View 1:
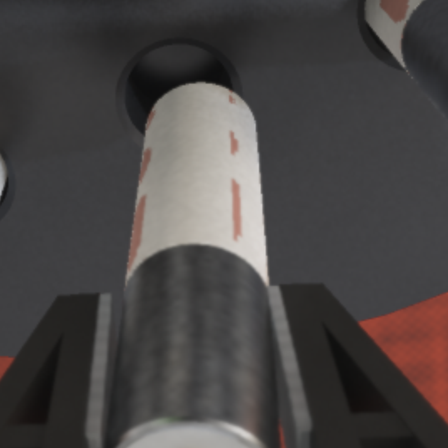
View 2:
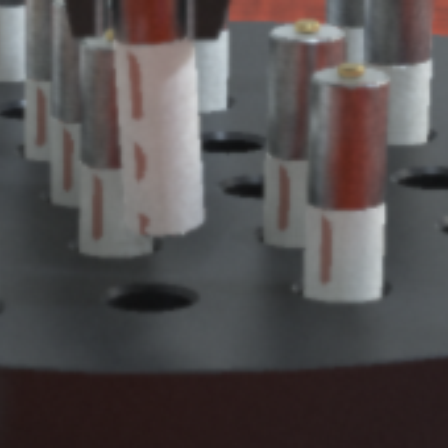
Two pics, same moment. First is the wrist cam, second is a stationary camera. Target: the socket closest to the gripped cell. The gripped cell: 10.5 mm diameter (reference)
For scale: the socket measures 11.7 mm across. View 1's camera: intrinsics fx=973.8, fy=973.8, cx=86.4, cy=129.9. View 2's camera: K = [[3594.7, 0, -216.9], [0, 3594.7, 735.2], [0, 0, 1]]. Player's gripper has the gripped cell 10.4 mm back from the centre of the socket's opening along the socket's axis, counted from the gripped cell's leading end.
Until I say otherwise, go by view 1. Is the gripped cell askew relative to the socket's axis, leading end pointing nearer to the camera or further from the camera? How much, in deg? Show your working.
Leading end at (200, 130)
30 mm back along its center line: (195, 331)
If it were straight, that would be at (220, 287)
The difference has a component of 43.8 px further from the camera
At about 12.7 px/mm, that's 43.8 / 12.7 = 3.4 mm
Its rear end leans asin(3.4 / 30) = 7° that way, so its leading end points nearer to the camera
Answer: nearer, 7°

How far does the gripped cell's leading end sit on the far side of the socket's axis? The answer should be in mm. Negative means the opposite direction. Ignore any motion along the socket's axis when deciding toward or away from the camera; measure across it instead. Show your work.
View 1: leading end at (200, 130), socket at (178, 99)
View 2: leading end at (165, 223), socket at (149, 297)
Let g be the gap along the axis, d the offset away from view 1's camera, and s the offset to the right in view 1
s ≈ 1.9 mm
In view 1 it looks 3.1 mm out along the axis: 0.33 g + 0.94 d - 0.03 s = 3.1
In view 2 it looks 9.9 mm out along the axis: 0.96 g - 0.29 d - 0.03 s = 9.9
Solving: g = 10.3 mm, d = -0.3 mm
Answer: -0.3

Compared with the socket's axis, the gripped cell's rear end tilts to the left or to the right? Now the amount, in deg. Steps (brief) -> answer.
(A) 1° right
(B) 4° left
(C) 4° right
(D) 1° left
Leading end at (200, 130)
30 mm back along its center line: (195, 331)
If it were straight, that would be at (220, 287)
The difference has a component of 28.7 px to the left
At about 14.67 px/mm, that's 28.7 / 14.67 = 2.0 mm
Its rear end leans asin(2.0 / 30) = 4° that way, so its leading end points to the right
Answer: B
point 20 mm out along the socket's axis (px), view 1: (183, 173)
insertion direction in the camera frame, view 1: [0.07, -0.35, 0.93]
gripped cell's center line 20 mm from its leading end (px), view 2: (156, 81)
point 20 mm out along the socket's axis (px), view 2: (151, 153)
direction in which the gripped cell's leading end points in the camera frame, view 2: [0.11, 0.86, 0.49]
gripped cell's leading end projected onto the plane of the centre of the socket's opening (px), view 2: (163, 297)
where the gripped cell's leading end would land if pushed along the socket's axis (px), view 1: (196, 95)
